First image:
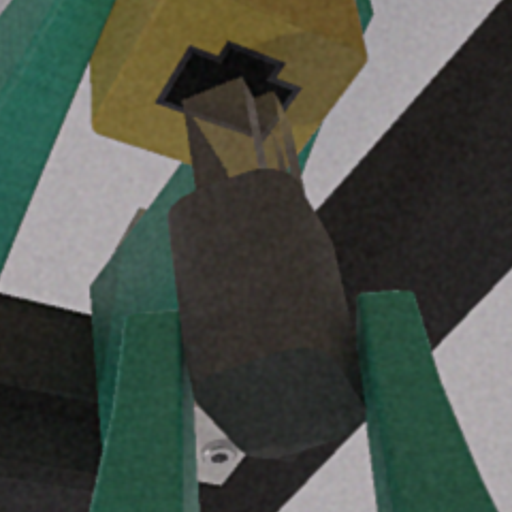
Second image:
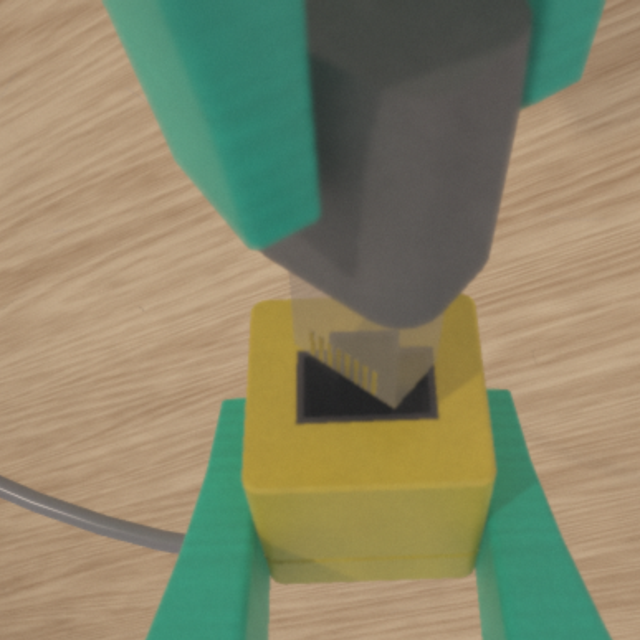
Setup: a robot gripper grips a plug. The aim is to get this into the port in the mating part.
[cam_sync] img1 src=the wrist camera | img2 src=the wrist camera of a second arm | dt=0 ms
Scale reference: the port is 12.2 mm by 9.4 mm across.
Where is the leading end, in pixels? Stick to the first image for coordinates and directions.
(233, 124)
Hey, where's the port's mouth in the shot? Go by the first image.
(228, 95)
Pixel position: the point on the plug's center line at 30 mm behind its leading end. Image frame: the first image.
(274, 355)
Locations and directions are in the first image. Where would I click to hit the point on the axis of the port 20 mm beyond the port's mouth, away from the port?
(246, 233)
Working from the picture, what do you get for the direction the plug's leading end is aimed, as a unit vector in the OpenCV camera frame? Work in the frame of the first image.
[-0.17, -0.82, 0.54]
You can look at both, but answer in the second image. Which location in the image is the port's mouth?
(366, 384)
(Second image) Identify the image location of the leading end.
(365, 353)
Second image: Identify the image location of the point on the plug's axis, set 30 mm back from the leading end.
(375, 81)
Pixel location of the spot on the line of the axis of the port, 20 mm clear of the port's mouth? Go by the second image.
(360, 242)
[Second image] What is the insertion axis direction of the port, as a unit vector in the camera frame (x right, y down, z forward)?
[0.01, 0.53, 0.85]
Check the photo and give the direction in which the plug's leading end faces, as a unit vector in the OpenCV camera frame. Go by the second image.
[-0.03, 0.53, 0.85]
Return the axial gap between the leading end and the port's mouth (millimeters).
4.7 mm
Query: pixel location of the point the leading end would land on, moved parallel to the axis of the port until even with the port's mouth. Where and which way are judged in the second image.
(366, 382)
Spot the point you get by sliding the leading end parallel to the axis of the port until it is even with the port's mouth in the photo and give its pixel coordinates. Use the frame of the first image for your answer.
(229, 93)
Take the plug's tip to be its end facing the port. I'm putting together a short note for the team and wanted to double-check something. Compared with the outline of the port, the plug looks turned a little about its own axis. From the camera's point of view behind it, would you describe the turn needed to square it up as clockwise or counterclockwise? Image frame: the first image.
Counterclockwise
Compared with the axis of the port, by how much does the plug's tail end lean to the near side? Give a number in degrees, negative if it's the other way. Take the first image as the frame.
-1
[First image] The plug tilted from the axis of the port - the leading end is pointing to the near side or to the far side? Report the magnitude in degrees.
near side, 1 degree
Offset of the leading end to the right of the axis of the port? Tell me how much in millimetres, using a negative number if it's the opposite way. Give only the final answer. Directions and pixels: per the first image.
+0.1
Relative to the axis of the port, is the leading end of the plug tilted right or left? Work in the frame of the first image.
left
